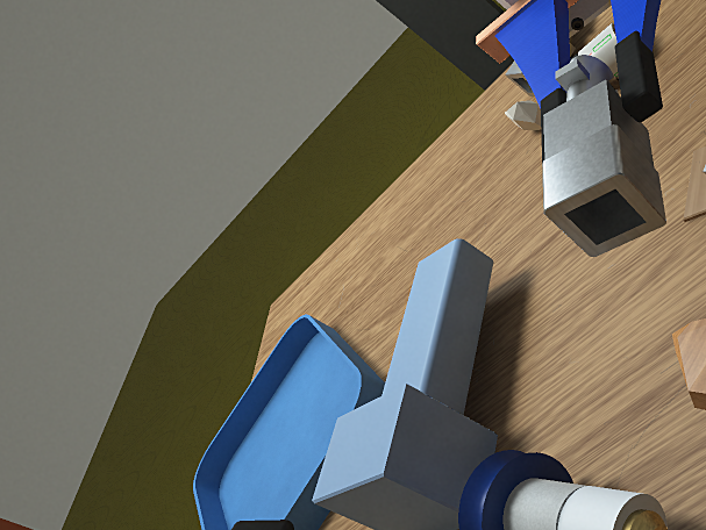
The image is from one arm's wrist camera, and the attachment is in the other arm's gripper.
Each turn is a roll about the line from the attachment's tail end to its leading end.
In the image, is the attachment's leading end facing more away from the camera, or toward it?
Toward
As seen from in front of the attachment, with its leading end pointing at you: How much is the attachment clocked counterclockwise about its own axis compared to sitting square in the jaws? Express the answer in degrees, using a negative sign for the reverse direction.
-7
